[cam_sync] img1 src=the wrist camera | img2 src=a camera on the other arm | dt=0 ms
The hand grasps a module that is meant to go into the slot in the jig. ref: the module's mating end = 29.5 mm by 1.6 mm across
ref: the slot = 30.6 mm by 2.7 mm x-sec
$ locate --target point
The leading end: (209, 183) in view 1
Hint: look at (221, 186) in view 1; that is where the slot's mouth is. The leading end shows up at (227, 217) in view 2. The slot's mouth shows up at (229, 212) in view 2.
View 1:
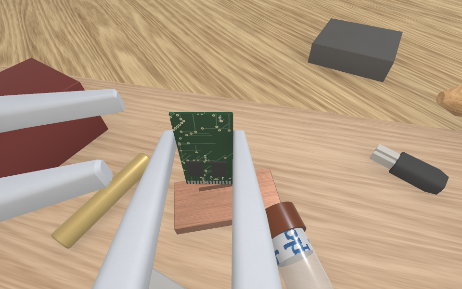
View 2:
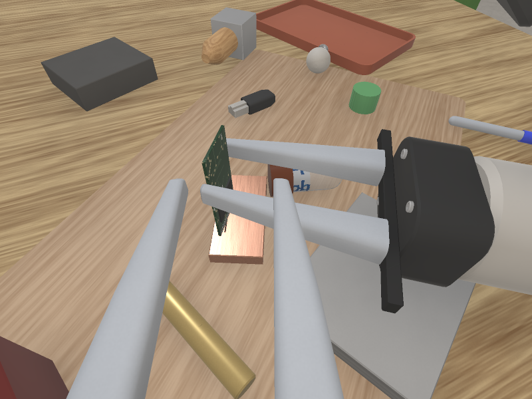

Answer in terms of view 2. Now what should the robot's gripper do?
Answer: Tilt the module's tail end 2° to the near side, pivoting on its leading end. Twist it 10° counterclockwise, as seen from its tail end. Move the module 1.7 mm right and 7.3 mm to the far side. Then guide it straight in.
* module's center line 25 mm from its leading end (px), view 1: (206, 158)
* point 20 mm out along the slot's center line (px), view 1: (220, 168)
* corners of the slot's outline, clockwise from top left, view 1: (198, 187), (244, 180), (245, 184), (198, 191)
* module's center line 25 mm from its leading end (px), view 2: (222, 189)
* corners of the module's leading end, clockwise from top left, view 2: (232, 199), (234, 199), (221, 236), (218, 236)
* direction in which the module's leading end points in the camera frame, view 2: [0.02, 0.66, 0.75]
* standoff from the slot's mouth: 5.5 mm
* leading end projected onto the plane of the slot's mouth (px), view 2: (227, 222)
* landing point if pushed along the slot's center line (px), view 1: (210, 187)
